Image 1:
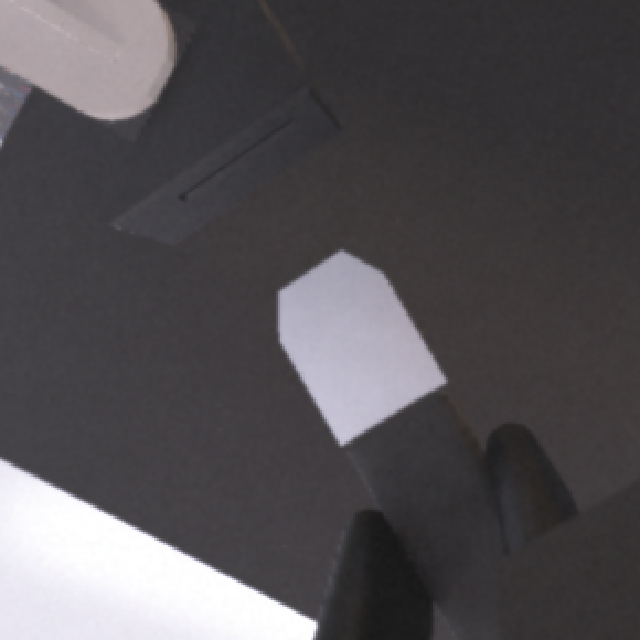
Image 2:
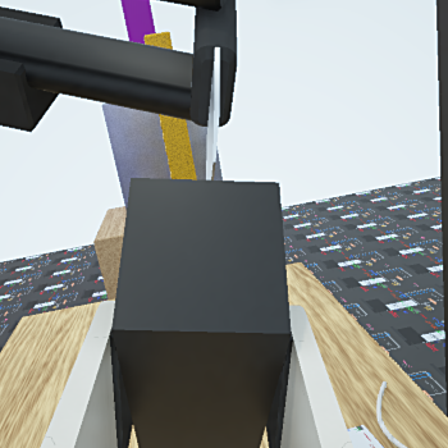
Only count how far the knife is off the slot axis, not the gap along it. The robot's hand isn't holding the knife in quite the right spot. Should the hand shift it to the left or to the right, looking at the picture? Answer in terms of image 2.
It should shift it to the left.
